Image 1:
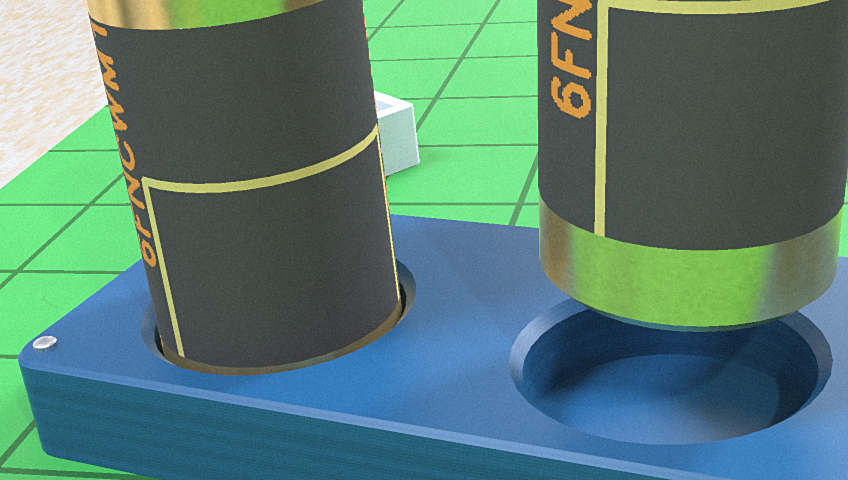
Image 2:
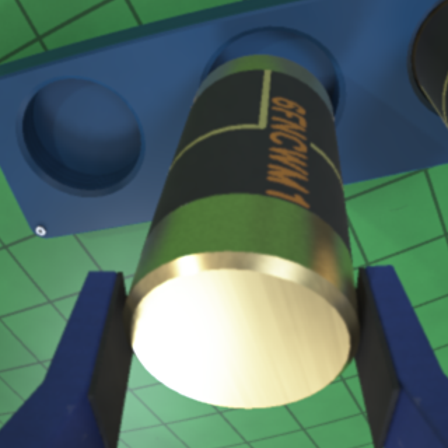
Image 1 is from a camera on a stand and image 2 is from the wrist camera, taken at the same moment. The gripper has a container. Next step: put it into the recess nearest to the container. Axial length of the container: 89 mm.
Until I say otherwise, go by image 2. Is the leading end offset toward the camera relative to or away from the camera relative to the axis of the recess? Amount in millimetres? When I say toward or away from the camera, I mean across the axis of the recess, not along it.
Toward, 0.2 mm

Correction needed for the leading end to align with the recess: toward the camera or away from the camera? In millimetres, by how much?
Away, 0.2 mm

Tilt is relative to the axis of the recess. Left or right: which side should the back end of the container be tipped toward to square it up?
Right

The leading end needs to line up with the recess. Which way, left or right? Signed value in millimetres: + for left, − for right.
-3.5

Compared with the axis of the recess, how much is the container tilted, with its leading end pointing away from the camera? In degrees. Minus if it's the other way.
-2

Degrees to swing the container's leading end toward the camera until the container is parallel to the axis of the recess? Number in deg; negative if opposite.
-2

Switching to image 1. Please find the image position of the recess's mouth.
(666, 353)

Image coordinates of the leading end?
(684, 266)

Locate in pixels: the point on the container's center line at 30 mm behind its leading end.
(693, 75)

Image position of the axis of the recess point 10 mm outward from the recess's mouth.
(665, 297)

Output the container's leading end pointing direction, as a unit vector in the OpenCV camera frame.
[0.04, 0.90, 0.43]

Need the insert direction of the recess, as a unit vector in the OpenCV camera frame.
[0.11, 0.90, 0.42]

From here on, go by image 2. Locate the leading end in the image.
(262, 118)

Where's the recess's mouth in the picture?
(272, 97)

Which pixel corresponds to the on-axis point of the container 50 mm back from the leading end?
(252, 217)

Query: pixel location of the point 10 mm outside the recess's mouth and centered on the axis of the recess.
(273, 110)

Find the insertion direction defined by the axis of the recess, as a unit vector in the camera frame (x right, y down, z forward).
[0.01, -0.46, 0.89]

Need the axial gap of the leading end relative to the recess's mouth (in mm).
16.1 mm

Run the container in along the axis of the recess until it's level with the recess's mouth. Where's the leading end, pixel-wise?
(262, 97)

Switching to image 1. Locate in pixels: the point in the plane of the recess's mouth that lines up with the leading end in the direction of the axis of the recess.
(686, 359)

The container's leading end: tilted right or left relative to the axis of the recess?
Left
